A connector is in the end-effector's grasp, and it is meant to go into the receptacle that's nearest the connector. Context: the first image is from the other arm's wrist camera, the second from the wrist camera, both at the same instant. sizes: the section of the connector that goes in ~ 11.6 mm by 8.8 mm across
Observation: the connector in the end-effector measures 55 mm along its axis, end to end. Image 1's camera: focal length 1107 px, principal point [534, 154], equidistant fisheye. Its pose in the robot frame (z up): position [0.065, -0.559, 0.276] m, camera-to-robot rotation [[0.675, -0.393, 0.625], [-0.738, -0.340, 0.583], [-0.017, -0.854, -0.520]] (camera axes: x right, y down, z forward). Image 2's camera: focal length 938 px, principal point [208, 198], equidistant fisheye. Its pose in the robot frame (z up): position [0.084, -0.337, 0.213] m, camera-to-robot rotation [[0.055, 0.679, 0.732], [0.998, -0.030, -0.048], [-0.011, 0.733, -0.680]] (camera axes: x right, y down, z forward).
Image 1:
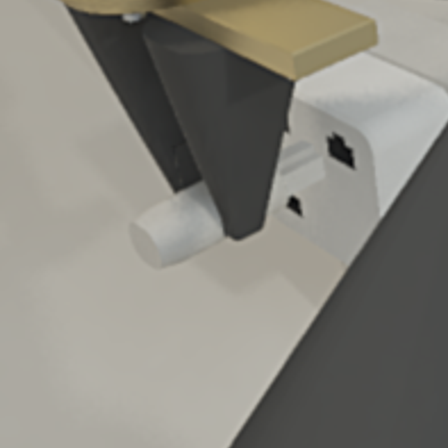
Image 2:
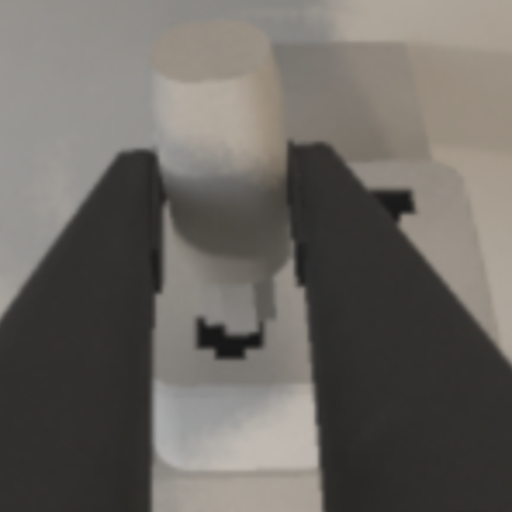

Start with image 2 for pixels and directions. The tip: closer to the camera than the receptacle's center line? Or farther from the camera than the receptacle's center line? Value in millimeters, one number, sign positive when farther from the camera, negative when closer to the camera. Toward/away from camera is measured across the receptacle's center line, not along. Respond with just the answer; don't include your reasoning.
-1

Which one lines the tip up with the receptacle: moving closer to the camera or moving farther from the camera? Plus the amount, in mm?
farther, 1 mm

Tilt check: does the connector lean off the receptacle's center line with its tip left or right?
right

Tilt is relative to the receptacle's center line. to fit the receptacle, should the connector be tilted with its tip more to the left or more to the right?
left

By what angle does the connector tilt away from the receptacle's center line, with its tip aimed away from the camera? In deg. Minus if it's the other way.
1

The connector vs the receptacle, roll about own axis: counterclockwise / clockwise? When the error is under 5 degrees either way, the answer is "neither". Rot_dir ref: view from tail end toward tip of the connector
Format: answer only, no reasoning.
neither

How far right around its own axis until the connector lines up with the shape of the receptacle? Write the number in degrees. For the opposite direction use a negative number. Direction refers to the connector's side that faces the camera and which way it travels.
-2
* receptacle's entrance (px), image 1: [340, 152]
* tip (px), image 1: [311, 159]
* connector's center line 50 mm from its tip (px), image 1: [161, 237]
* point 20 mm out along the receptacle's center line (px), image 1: [283, 181]
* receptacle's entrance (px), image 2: [230, 332]
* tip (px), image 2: [241, 306]
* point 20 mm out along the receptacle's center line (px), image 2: [225, 260]
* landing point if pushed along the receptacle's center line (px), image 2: [242, 335]
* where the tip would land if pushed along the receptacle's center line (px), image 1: [335, 147]

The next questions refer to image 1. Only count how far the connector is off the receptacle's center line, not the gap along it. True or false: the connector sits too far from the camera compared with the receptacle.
True
